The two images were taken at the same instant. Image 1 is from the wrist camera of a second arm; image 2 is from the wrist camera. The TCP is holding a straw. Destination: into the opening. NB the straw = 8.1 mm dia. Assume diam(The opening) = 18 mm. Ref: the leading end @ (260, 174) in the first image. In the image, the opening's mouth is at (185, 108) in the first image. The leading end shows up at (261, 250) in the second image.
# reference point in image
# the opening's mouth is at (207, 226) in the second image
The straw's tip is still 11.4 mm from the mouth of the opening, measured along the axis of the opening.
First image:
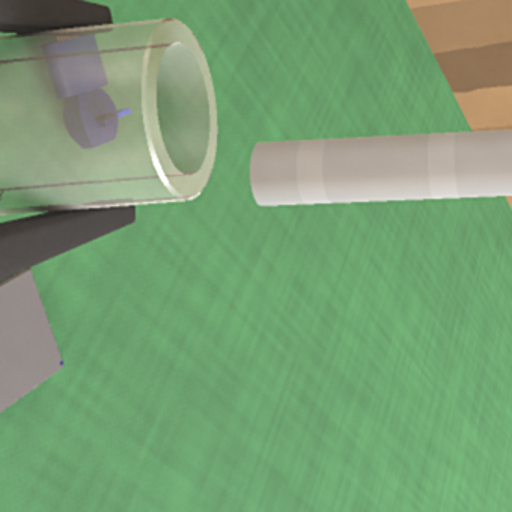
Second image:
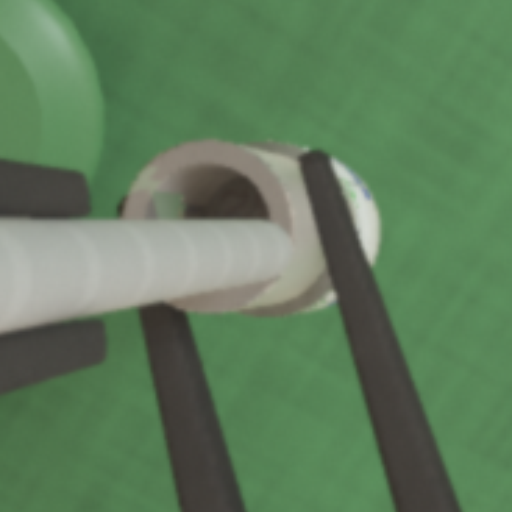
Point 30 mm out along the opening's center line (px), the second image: (142, 223)
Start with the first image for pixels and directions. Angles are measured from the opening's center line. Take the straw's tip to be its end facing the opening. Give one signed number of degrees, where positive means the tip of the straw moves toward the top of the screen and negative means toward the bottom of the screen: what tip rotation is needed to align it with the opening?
-2
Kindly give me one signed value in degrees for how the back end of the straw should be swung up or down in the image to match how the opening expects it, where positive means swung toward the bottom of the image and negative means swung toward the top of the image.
-2°
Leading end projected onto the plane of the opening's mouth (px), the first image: (175, 181)
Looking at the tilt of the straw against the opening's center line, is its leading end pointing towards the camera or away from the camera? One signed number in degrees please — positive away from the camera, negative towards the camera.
1
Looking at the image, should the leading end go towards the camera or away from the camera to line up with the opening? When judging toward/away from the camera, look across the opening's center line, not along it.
Away
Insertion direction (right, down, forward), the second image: [-0.01, -0.03, 1.00]
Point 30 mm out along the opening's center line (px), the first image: (404, 88)
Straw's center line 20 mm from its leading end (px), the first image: (416, 166)
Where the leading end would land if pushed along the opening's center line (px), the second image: (280, 250)
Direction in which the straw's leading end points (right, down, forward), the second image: [-0.05, -0.04, 1.00]
